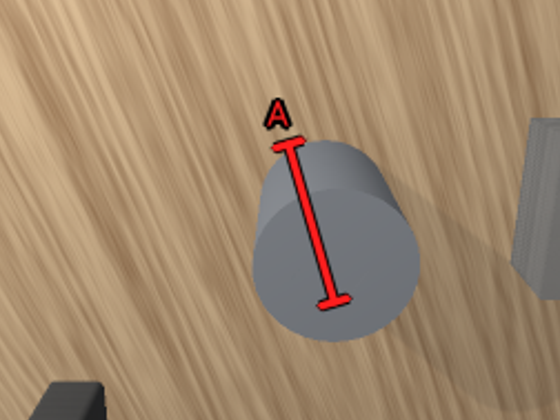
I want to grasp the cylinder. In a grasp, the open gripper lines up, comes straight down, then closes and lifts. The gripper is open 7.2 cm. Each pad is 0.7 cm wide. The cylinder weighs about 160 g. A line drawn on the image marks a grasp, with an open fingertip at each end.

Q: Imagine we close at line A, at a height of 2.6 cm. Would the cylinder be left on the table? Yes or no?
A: No
